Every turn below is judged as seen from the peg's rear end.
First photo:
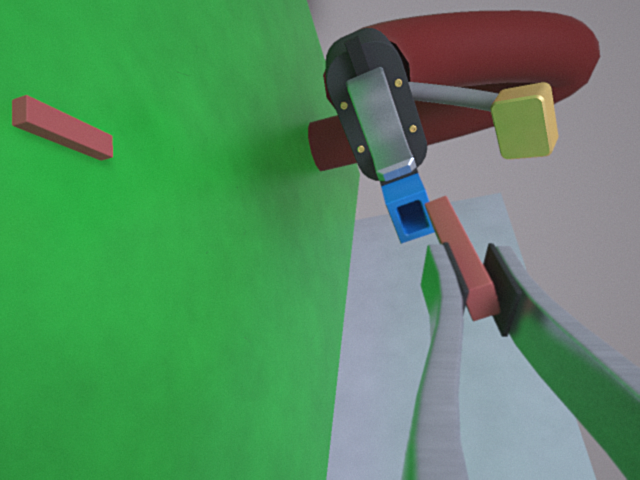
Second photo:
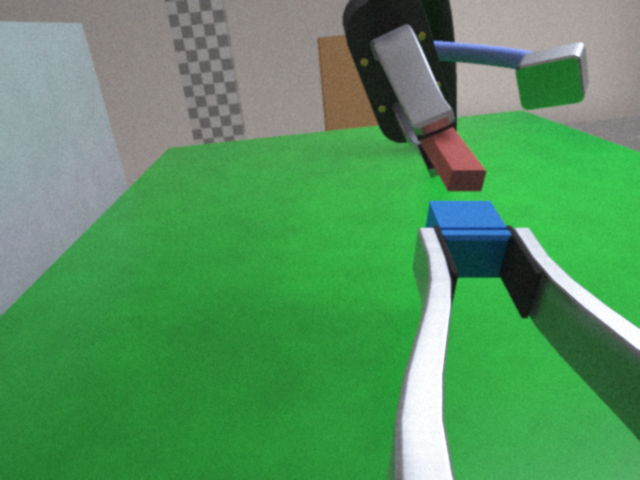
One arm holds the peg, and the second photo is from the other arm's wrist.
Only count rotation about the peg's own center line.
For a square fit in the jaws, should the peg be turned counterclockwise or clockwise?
clockwise
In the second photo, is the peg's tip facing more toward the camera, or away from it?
toward
